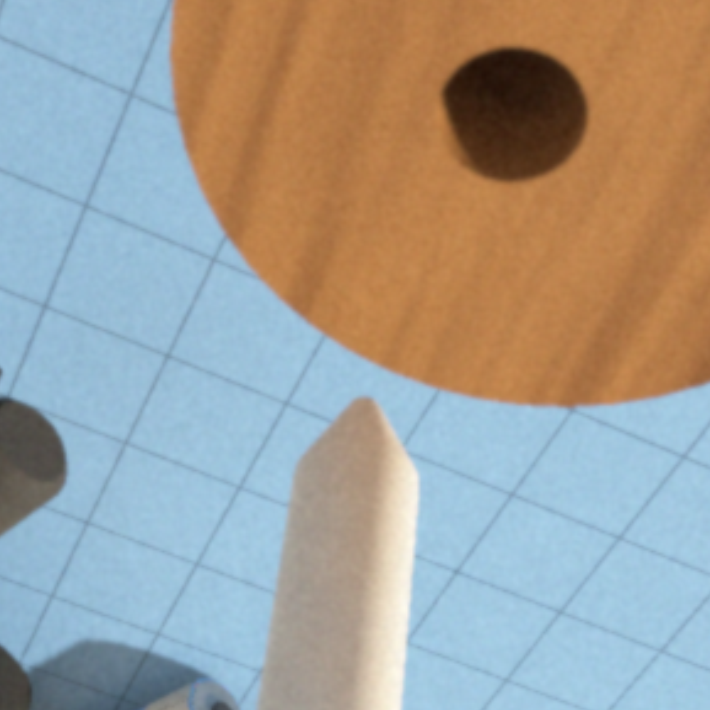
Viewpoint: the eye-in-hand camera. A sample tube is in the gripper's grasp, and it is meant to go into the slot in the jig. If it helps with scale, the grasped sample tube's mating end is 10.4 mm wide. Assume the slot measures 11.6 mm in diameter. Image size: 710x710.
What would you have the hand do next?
Swing the sample tube's rear end 2° toward the camera, pivoting on its tip. Move the sample tube 9.8 mm right and 28.0 mm toward the camera. Then guide it straight in.
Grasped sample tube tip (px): [364, 407]
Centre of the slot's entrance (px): [511, 116]
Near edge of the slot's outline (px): [519, 46]
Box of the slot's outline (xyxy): [436, 46, 588, 182]
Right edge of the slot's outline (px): [587, 122]
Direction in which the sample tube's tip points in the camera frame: [0.08, -0.70, 0.71]
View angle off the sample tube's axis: 42°
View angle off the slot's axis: 29°
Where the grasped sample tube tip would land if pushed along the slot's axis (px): [366, 392]
